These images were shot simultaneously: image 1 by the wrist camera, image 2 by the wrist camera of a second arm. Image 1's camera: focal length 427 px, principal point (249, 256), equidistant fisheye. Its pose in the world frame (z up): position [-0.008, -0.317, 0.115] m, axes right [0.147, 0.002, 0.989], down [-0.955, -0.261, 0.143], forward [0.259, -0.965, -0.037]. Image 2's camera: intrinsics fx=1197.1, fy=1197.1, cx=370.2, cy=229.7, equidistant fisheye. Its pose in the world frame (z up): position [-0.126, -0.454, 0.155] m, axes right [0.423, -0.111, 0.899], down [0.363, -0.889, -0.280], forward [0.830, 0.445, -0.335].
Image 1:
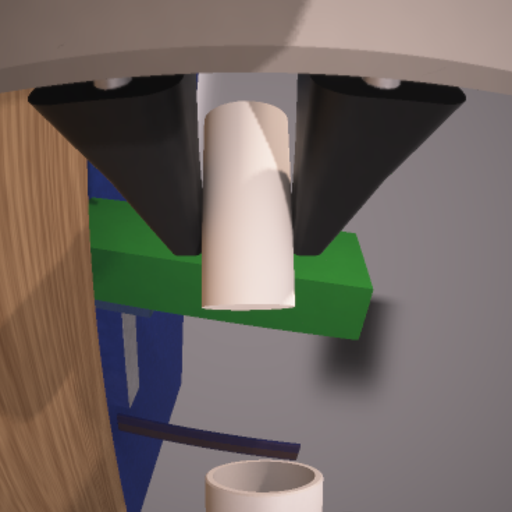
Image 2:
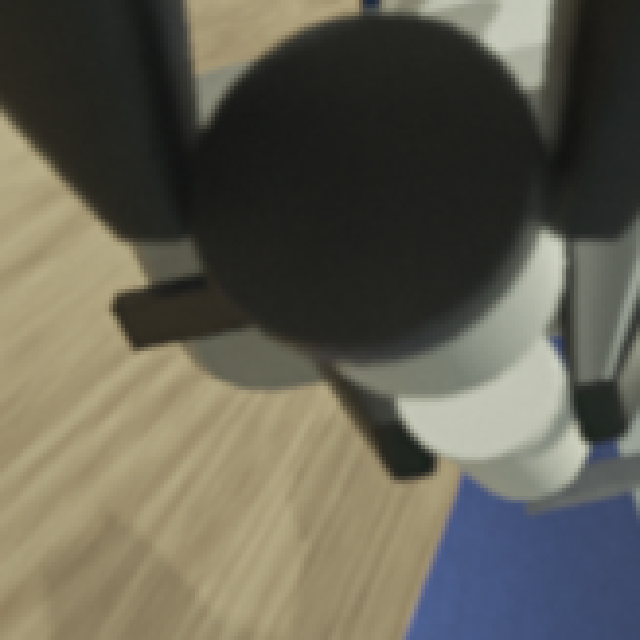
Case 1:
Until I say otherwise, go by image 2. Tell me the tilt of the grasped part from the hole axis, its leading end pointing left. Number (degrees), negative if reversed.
-1
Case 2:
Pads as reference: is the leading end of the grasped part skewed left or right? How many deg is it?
1 degree right
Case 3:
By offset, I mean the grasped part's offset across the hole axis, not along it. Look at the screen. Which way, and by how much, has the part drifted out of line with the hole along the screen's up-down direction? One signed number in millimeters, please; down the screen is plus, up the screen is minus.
+1.8 mm
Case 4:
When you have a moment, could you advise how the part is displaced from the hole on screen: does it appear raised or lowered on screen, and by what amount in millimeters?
Lowered, 1.8 mm
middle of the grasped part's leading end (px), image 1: (248, 307)
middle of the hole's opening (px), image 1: (263, 475)
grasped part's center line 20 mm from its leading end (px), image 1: (247, 216)
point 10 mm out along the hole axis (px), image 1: (263, 430)
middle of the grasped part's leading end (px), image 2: (474, 378)
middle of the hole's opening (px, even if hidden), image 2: (430, 270)
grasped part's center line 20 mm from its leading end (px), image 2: (501, 408)
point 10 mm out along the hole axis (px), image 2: (453, 300)
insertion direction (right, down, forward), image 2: [-0.27, -0.34, -0.90]
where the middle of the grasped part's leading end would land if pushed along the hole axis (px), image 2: (399, 291)
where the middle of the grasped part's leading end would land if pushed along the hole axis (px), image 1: (248, 473)
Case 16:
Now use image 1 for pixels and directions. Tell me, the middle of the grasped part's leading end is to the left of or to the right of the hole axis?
left
